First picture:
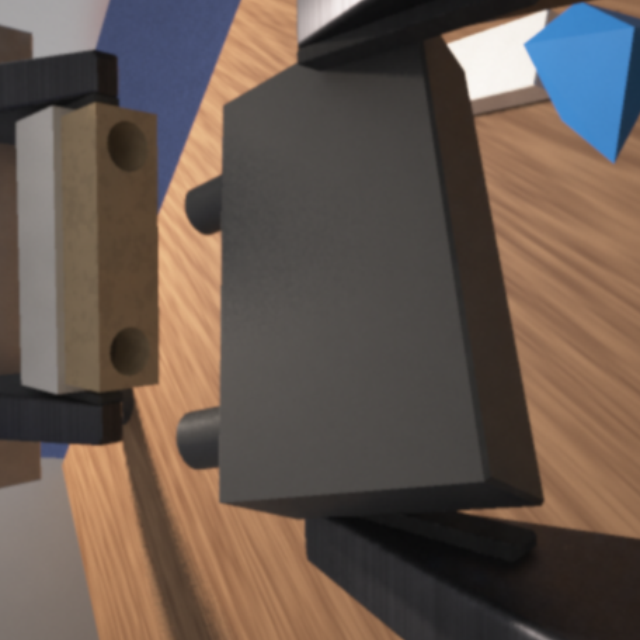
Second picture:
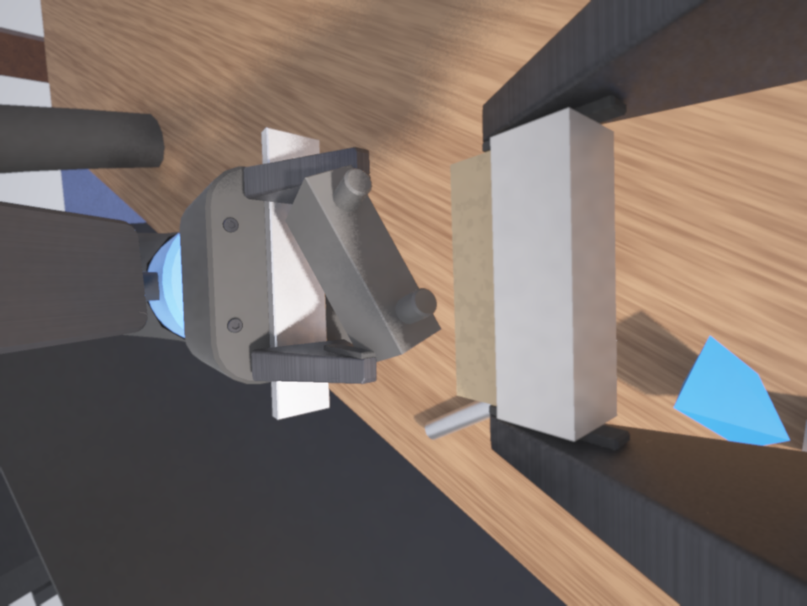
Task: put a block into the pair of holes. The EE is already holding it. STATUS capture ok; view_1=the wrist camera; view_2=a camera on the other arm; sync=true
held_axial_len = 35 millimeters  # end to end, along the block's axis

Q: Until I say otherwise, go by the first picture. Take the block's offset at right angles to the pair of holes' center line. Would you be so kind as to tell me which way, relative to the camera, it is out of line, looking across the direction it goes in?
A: Toward the camera
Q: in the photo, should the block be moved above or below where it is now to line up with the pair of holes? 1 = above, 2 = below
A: 1
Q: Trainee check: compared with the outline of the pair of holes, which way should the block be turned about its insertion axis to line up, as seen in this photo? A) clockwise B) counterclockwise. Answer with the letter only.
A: B
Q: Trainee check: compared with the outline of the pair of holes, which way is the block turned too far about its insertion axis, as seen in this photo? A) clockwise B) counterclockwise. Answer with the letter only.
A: A
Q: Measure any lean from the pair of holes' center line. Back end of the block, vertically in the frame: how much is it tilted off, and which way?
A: 16°, up
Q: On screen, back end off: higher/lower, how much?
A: Higher, 16°
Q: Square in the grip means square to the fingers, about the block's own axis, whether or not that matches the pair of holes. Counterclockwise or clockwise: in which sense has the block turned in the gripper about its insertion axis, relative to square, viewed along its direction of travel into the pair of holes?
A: Clockwise
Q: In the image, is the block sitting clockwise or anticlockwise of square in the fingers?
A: clockwise
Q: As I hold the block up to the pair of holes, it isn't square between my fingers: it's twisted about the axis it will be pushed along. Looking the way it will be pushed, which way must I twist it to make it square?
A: Counterclockwise
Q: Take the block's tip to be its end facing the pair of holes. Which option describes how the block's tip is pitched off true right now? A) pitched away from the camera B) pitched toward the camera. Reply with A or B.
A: B
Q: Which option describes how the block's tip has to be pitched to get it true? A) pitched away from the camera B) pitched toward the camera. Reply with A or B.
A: A
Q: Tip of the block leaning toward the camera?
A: Yes
